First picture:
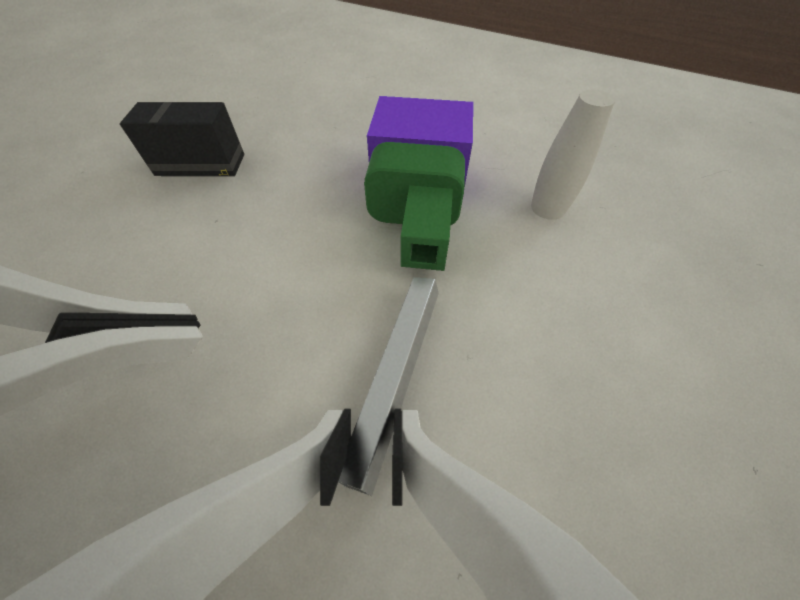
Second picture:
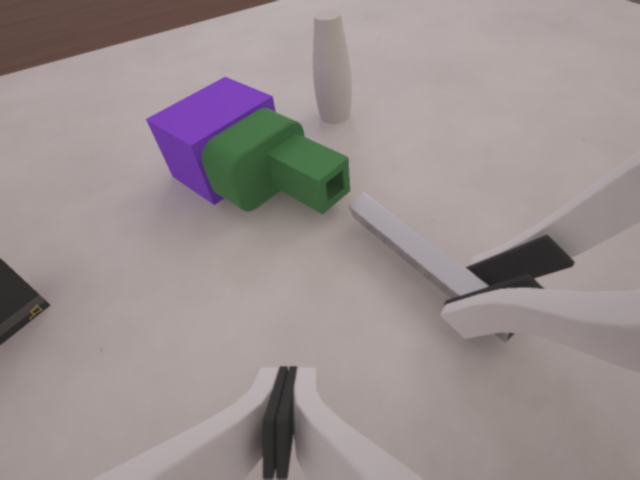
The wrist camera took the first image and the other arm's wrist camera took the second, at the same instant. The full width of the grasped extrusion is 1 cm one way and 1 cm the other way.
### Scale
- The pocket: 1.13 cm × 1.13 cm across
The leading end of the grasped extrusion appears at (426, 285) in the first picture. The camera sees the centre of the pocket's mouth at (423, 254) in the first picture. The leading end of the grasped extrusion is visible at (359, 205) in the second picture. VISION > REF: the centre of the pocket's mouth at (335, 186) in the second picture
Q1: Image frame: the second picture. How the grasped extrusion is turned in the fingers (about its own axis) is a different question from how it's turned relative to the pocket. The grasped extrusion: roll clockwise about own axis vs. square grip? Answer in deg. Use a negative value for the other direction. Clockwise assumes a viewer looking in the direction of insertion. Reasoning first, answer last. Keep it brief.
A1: Across its tip, its midline runs from (351, 212) to (367, 198)
Square in the fingers, that would run from (350, 210) to (367, 200)
So it's rolled about 15° counterclockwise
Answer: -15
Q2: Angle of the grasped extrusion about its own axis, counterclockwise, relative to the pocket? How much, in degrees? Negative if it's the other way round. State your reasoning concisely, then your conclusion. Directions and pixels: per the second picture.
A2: Across its tip, its midline runs from (351, 212) to (367, 198)
Matched to the pocket, that would run from (350, 210) to (367, 200)
So it's rolled about 15° counterclockwise
Answer: 15
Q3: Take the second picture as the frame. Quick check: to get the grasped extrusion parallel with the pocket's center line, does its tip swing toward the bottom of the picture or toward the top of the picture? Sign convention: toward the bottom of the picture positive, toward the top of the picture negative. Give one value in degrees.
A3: 8
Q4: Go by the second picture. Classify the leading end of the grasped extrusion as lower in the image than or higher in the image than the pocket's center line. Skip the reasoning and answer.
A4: lower
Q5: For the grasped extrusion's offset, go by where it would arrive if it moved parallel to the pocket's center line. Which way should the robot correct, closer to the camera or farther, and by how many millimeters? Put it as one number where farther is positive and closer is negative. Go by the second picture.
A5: -7.1 mm
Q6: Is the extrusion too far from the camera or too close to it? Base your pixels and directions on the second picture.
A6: Too far from the camera, by 7.1 mm.
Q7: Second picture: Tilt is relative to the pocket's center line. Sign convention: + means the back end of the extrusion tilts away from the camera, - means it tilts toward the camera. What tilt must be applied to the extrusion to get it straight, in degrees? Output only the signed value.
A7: +7
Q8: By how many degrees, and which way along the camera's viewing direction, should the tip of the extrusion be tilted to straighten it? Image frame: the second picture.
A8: 7° toward the camera
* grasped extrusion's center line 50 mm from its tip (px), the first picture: (387, 392)
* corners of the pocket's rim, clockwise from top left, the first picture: (410, 244), (437, 246), (435, 264), (410, 261)
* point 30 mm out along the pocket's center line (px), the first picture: (416, 312)
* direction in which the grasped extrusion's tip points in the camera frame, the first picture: [0.31, -0.78, 0.54]
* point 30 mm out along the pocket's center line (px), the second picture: (390, 214)
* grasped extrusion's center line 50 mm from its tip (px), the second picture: (443, 272)
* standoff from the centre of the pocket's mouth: 11.1 mm
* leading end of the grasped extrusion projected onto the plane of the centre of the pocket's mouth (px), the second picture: (340, 195)
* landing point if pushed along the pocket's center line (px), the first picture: (428, 265)
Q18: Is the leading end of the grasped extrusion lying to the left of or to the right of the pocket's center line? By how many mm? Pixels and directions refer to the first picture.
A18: right, 2.6 mm
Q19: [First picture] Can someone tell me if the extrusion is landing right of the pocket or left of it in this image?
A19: It's landing right of it.
